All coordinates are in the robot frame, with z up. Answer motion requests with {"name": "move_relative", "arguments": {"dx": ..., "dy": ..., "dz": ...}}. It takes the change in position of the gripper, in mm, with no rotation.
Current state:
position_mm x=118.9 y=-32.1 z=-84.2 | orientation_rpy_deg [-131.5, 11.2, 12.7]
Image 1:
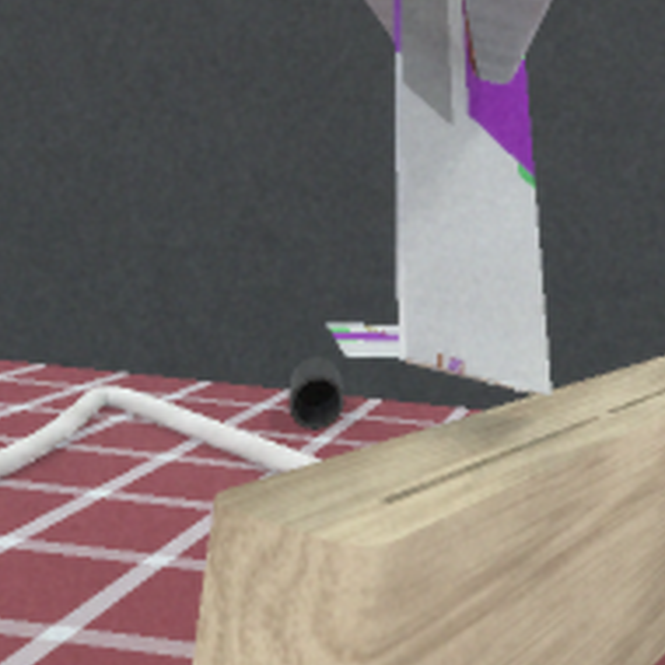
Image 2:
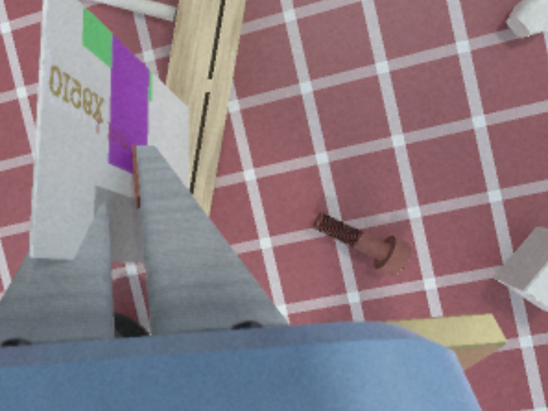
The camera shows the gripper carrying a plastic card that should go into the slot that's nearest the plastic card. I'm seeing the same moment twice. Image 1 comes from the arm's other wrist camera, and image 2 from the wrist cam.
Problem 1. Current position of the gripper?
x=118.9 y=-32.1 z=-84.2
